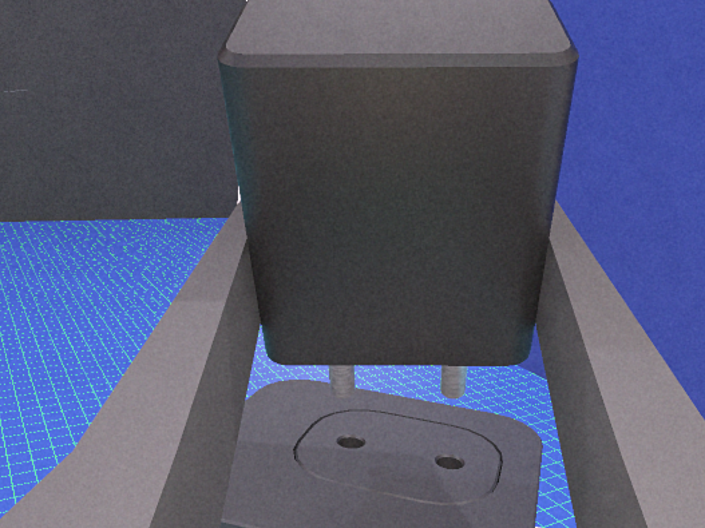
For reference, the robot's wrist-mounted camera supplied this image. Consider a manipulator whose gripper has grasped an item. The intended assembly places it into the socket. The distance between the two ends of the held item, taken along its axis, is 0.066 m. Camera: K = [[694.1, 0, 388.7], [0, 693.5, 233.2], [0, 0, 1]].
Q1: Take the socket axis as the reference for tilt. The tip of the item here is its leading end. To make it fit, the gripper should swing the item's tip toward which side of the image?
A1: Left
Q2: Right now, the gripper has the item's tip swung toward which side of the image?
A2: Right
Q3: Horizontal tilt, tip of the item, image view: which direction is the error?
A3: Right
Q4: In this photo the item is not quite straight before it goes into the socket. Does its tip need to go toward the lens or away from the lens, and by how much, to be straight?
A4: Toward the lens, 27°
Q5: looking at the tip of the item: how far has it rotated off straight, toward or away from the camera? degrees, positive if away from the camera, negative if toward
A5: +27°
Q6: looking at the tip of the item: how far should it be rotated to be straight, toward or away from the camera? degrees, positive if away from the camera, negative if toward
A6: -27°
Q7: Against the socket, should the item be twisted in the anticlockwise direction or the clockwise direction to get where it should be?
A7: clockwise
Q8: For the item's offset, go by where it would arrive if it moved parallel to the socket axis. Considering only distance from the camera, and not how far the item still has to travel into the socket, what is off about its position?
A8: It is too close to the camera
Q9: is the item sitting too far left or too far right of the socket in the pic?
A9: too far left
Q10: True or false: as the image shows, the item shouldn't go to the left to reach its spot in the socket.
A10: True
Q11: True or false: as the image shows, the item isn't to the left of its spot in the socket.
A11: False
